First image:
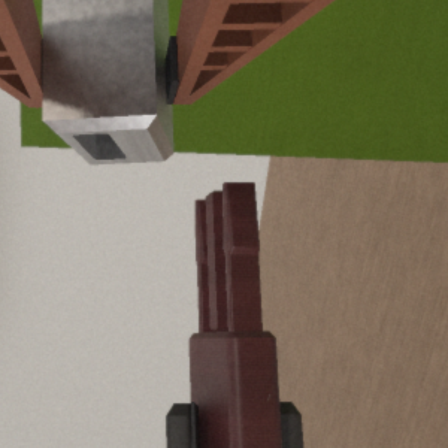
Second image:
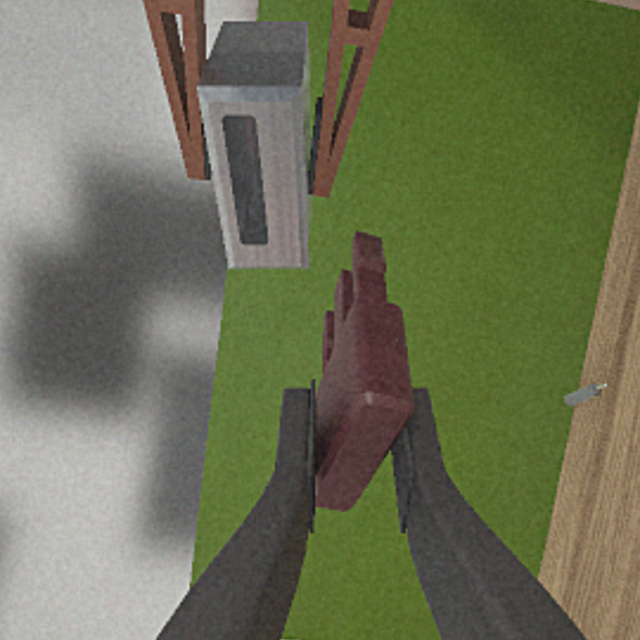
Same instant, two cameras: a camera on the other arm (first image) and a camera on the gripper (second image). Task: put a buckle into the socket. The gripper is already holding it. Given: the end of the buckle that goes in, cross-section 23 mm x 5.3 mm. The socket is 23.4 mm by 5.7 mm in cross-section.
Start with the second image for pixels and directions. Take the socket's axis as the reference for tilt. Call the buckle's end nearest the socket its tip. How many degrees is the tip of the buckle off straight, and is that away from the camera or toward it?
2°, away from the camera

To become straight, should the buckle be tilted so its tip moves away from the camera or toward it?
It should be tilted so its tip moves toward the camera.

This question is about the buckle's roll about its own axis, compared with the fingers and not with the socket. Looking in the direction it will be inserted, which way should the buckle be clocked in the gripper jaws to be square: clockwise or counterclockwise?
Counterclockwise

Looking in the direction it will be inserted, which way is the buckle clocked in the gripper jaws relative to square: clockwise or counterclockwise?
Clockwise

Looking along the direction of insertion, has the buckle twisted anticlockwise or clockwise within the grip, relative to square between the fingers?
clockwise

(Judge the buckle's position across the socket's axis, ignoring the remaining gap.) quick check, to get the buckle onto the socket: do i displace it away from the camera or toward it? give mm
toward the camera, 14 mm

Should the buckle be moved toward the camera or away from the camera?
toward the camera

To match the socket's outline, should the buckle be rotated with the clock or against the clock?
against

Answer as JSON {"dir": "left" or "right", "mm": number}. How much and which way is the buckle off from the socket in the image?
{"dir": "right", "mm": 21}

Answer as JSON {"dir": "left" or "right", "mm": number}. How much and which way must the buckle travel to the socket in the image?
{"dir": "left", "mm": 21}
